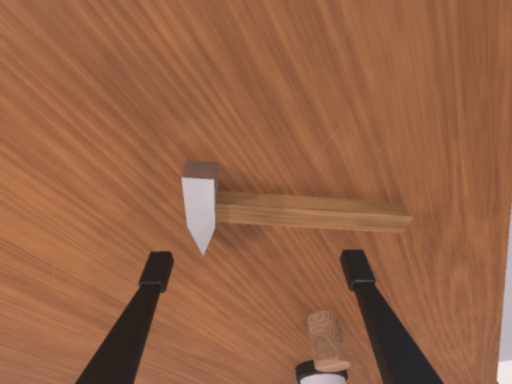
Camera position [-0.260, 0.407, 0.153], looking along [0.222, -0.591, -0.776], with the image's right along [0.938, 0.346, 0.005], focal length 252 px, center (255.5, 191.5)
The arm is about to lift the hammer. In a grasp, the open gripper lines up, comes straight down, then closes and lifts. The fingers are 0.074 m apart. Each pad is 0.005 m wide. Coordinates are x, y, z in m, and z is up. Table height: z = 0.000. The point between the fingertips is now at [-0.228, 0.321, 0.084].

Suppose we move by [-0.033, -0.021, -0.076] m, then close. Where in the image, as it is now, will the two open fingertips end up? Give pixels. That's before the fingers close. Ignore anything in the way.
[148, 173] and [254, 172]

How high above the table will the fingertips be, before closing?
0.008 m

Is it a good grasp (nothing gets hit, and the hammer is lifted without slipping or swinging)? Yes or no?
Yes

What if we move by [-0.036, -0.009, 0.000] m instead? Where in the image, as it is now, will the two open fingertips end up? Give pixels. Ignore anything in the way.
[86, 250] and [257, 248]

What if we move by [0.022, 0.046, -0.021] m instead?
[256, 163] and [432, 161]

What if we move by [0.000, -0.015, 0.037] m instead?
[141, 364] and [344, 362]

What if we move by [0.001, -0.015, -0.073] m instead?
[197, 182] and [302, 181]

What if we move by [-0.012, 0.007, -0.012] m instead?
[156, 219] and [319, 218]

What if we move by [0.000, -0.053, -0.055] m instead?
[180, 236] and [281, 235]

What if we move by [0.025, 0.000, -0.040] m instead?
[233, 209] and [359, 208]

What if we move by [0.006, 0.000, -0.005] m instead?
[189, 249] and [348, 248]
